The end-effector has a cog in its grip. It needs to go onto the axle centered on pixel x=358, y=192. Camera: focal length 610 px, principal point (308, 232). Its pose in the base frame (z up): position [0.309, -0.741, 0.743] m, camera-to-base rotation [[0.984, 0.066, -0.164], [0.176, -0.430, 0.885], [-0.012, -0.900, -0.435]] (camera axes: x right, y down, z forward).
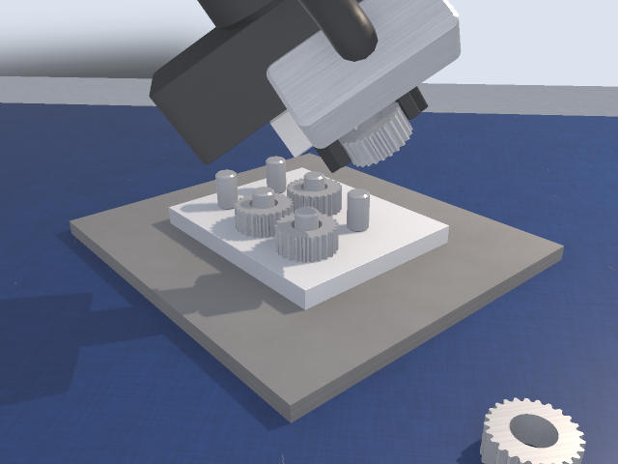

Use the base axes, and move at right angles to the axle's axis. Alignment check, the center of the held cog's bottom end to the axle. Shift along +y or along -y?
+y
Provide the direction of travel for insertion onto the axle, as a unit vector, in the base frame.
[0.00, 0.00, -1.00]
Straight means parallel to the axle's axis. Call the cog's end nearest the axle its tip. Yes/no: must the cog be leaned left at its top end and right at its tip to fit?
no
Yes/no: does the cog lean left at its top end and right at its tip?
yes
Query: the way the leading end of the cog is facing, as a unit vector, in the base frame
[0.50, 0.19, -0.84]
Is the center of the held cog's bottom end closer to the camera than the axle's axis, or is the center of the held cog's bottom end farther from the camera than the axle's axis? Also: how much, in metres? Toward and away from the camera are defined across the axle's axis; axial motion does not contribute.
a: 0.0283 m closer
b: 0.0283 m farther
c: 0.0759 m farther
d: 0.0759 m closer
a
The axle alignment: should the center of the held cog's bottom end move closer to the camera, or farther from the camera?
Farther
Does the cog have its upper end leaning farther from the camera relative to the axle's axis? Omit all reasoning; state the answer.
No
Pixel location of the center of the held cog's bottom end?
(381, 144)
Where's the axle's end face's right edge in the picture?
(368, 192)
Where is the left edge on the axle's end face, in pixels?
(349, 191)
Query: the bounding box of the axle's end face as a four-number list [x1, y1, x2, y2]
[349, 188, 368, 195]
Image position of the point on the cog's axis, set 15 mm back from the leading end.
(368, 122)
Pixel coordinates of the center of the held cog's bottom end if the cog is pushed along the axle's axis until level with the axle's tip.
(379, 211)
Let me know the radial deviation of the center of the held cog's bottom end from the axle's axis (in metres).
0.0309 m
